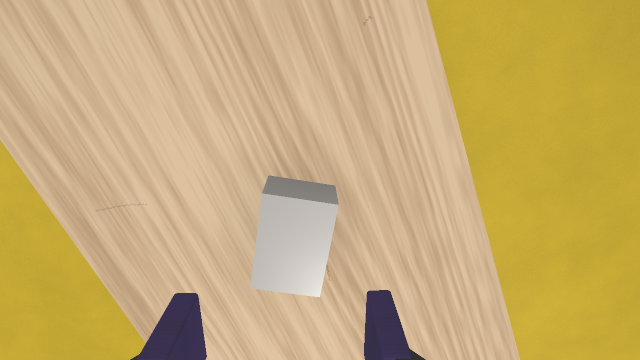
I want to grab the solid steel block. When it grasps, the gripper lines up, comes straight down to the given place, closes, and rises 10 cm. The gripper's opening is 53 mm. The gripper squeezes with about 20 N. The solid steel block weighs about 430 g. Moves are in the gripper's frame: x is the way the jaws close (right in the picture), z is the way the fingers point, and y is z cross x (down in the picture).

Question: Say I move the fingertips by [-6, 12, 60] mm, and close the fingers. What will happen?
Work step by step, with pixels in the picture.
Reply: Open fingertips: [229, 259] and [335, 257]
Their height above the table: 30 mm
Way in: clear.
Between the pads: nothing. They close 3 mm short of it.
Answer: The fingers miss it, and close on air.
